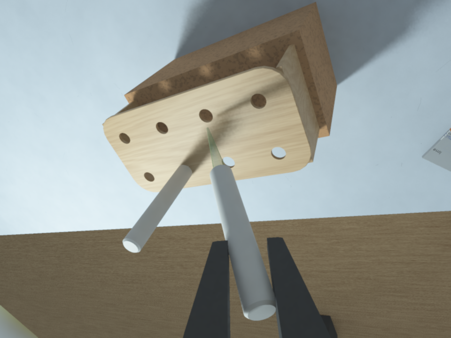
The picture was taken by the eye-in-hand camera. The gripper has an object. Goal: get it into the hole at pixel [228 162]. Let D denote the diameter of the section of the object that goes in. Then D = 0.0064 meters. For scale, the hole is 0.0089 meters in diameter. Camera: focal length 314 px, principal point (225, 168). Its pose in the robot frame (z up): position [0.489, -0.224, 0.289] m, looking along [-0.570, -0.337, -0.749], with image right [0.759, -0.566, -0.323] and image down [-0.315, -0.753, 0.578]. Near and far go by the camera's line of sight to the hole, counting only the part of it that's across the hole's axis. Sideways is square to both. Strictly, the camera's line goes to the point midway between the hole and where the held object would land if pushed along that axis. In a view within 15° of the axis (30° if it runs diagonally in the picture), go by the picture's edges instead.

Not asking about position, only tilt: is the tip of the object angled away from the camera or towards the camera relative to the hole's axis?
away

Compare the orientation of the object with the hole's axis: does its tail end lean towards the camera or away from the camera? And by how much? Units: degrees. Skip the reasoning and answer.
towards, 15°

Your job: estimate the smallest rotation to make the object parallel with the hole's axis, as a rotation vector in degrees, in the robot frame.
[-18, -24, 0]

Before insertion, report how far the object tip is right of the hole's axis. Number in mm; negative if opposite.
-22

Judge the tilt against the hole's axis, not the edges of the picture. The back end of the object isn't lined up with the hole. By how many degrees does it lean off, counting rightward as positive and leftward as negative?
+26°

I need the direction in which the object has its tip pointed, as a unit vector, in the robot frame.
[-0.40, 0.30, -0.87]

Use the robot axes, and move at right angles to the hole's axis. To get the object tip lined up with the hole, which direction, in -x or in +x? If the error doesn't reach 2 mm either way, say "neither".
-x

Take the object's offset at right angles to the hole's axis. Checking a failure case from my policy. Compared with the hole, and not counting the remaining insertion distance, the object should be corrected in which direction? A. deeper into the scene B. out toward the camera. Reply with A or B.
A
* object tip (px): (207, 128)
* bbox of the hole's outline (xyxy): [221, 156, 234, 168]
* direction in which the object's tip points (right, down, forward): [-0.19, -0.60, 0.78]
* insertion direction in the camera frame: [0.32, -0.58, 0.75]
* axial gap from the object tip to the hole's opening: 8 mm
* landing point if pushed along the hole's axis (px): (212, 122)
